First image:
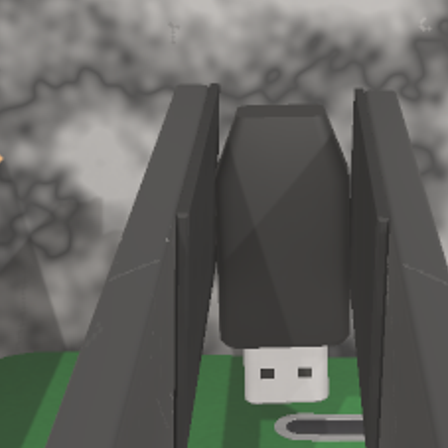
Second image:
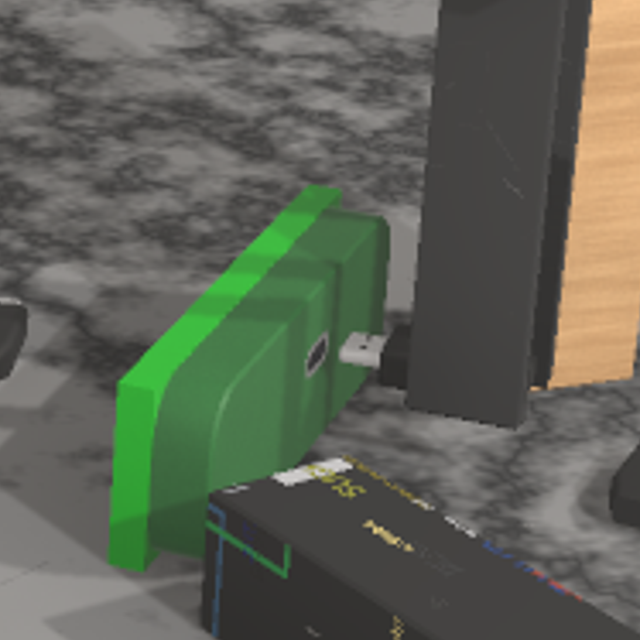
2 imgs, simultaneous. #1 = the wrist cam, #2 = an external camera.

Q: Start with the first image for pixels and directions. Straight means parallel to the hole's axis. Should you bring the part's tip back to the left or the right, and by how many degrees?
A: The left, 3°

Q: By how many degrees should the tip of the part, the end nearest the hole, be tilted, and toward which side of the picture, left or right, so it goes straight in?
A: 3° to the left

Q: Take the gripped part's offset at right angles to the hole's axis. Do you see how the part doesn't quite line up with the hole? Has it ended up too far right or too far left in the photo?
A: It's ended up too far left.
